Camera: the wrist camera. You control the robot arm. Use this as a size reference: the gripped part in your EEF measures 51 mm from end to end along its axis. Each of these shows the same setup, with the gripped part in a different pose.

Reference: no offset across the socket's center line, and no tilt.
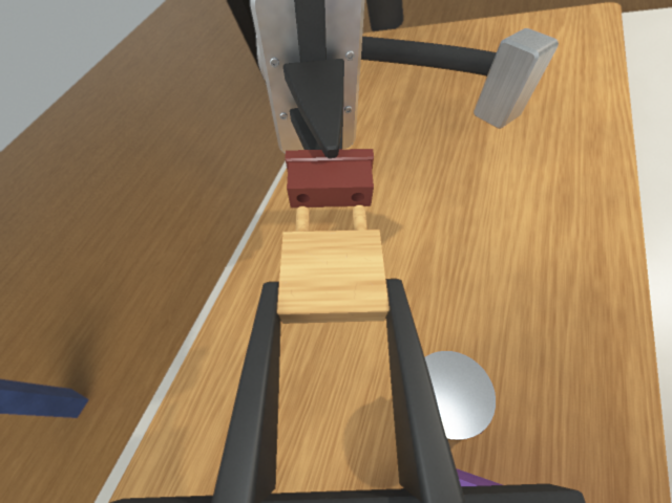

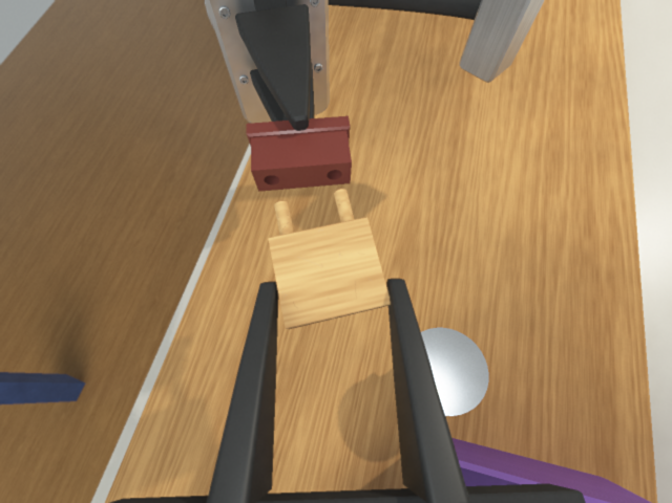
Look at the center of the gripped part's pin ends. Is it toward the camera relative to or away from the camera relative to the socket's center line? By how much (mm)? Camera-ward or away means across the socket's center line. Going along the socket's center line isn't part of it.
away, 7.2 mm
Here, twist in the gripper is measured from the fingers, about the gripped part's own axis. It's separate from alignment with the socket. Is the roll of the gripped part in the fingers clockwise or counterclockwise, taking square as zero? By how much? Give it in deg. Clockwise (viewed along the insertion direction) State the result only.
clockwise, 1.7°
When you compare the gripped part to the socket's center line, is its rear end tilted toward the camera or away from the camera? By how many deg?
away, 9.8°
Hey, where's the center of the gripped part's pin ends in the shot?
(310, 196)
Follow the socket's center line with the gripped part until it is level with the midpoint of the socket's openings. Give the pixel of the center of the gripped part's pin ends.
(309, 187)

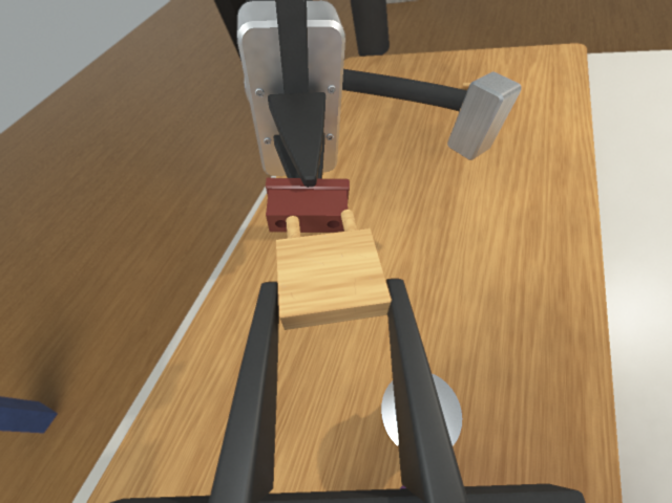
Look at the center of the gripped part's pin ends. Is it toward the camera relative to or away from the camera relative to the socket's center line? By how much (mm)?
toward, 8.9 mm
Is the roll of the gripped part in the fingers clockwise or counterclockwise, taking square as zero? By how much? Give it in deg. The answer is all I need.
counterclockwise, 0.3°
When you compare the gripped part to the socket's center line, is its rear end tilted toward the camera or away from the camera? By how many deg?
toward, 5.1°
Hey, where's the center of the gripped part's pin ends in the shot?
(319, 216)
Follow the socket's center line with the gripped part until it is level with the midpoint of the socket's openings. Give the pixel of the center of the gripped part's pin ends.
(319, 212)

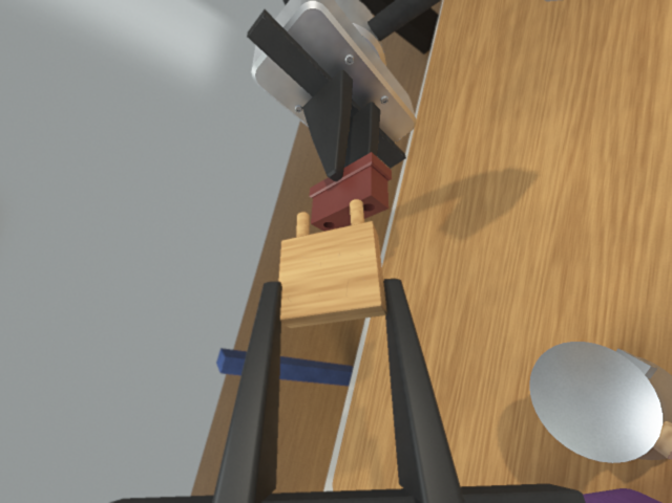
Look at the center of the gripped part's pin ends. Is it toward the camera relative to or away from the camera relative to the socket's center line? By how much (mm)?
toward, 11.4 mm
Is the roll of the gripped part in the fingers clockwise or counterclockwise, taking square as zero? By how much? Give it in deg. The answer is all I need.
counterclockwise, 18.7°
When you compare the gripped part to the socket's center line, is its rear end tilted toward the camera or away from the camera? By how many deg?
toward, 4.8°
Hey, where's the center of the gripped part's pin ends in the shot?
(329, 209)
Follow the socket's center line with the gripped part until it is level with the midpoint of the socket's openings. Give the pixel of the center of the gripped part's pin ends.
(329, 202)

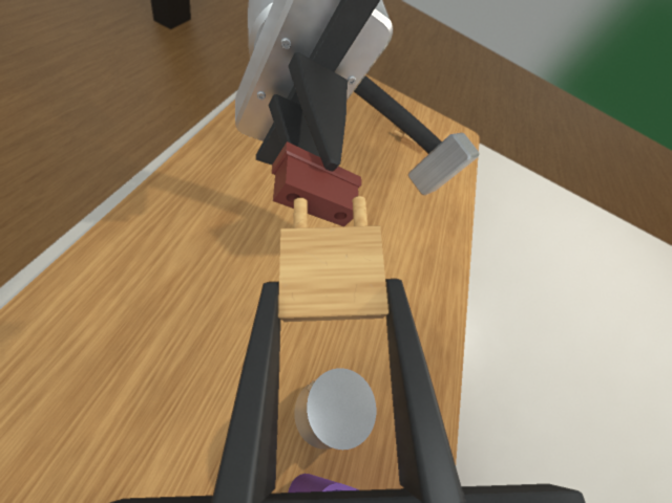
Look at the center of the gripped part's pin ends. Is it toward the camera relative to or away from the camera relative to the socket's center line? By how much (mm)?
toward, 9.0 mm
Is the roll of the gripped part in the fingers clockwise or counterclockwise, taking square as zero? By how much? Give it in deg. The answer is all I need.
0.0°
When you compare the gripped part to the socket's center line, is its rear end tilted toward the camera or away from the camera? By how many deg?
away, 10.5°
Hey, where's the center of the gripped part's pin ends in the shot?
(329, 199)
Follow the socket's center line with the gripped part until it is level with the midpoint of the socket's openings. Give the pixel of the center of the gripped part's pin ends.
(329, 194)

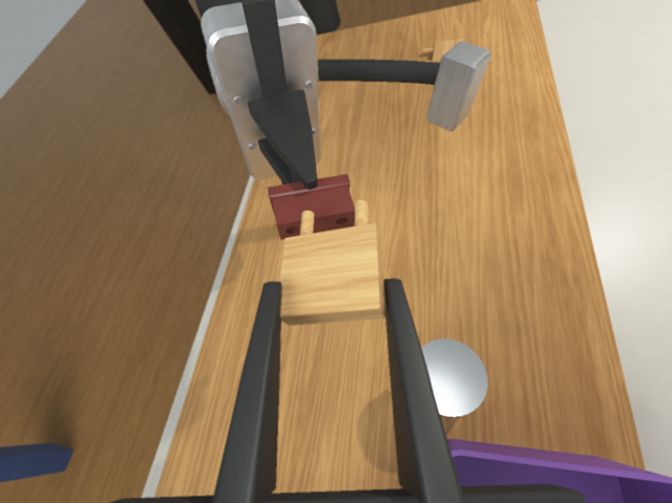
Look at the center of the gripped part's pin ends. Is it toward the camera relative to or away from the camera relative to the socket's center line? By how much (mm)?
toward, 15.6 mm
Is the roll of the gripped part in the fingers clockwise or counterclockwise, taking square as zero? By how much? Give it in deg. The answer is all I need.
counterclockwise, 18.6°
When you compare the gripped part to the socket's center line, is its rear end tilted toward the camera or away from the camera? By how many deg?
toward, 2.2°
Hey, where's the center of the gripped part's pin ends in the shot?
(334, 208)
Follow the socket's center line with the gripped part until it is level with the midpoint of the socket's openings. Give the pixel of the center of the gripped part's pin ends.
(332, 202)

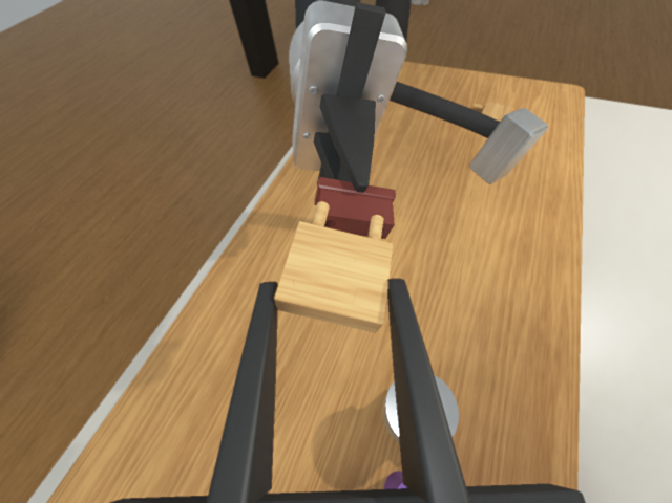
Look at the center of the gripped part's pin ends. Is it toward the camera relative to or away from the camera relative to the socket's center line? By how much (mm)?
toward, 19.9 mm
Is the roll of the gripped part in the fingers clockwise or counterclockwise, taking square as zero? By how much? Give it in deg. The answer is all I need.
clockwise, 7.7°
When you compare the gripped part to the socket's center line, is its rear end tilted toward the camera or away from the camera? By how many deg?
toward, 1.5°
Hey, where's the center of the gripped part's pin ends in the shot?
(350, 211)
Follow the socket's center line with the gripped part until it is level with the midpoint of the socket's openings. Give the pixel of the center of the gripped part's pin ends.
(350, 202)

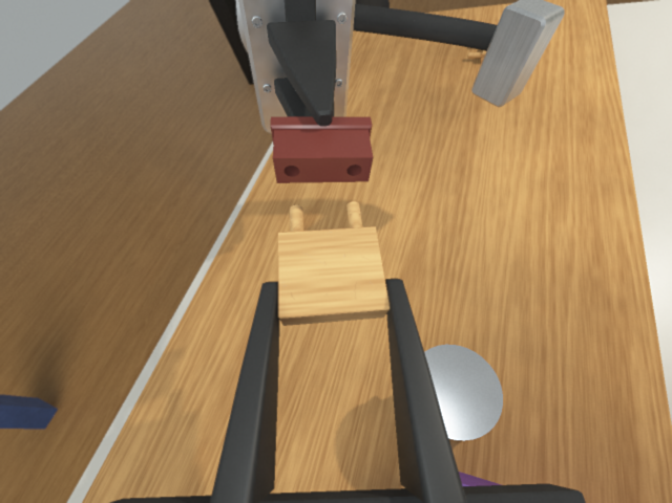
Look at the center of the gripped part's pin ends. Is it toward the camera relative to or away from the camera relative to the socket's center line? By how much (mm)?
away, 17.5 mm
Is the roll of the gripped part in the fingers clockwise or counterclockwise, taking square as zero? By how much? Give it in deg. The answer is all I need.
clockwise, 1.5°
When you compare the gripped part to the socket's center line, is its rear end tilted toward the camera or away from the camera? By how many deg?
away, 3.3°
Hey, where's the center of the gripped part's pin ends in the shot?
(324, 206)
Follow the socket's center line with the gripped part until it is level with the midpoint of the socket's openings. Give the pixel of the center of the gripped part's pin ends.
(324, 198)
